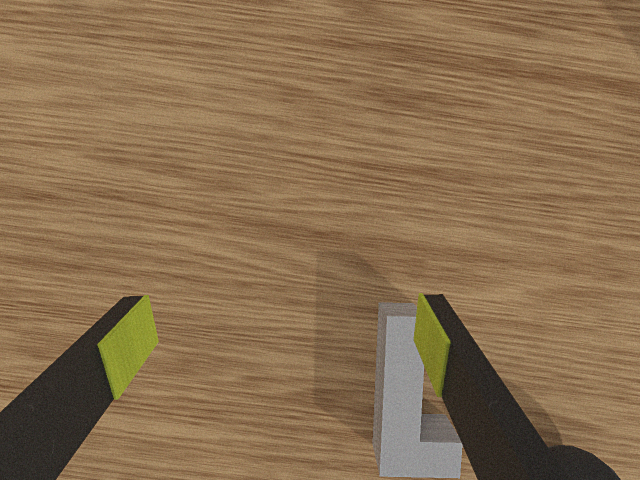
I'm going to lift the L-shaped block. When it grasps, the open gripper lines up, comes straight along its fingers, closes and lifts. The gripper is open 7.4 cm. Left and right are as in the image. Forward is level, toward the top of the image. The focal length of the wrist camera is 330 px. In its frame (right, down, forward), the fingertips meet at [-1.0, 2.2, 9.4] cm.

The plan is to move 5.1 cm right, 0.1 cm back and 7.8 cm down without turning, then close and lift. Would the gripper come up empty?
Yes

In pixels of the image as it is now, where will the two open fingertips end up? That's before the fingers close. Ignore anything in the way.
[327, 269] and [470, 269]
